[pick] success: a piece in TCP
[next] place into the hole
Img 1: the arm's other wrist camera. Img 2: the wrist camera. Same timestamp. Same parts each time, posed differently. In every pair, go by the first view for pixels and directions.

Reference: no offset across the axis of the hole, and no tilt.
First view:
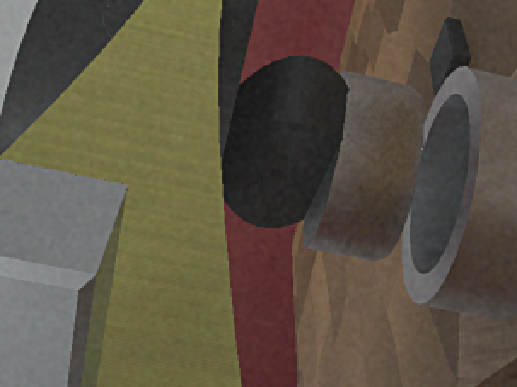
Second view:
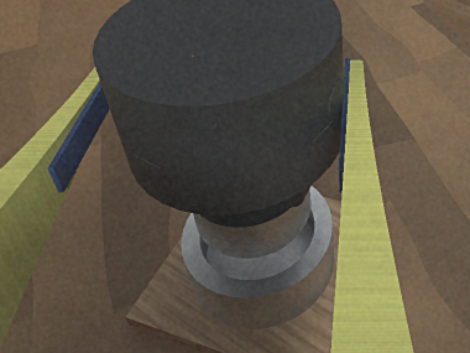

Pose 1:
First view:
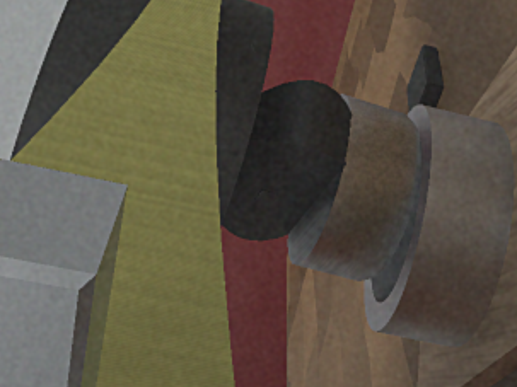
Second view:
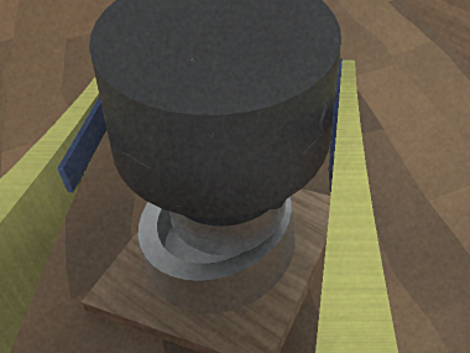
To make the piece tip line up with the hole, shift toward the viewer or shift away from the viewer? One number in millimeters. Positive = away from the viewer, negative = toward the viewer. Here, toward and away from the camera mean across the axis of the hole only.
3.2
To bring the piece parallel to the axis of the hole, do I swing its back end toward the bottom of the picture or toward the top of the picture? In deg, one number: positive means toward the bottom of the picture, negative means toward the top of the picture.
3
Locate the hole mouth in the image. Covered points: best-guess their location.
[395, 214]

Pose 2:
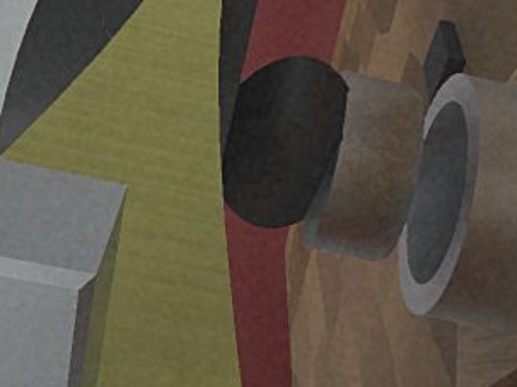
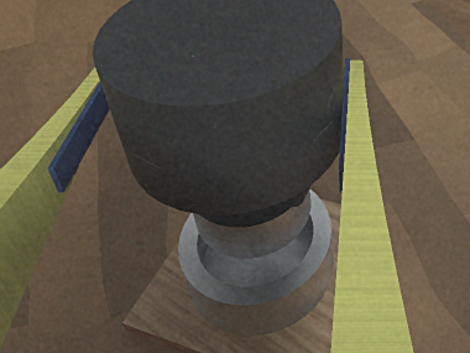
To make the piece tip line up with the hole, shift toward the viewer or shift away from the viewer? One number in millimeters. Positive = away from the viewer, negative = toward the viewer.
-1.6
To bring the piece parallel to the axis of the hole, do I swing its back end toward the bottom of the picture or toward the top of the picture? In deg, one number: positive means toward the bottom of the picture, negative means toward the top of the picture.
1
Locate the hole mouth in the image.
[434, 190]
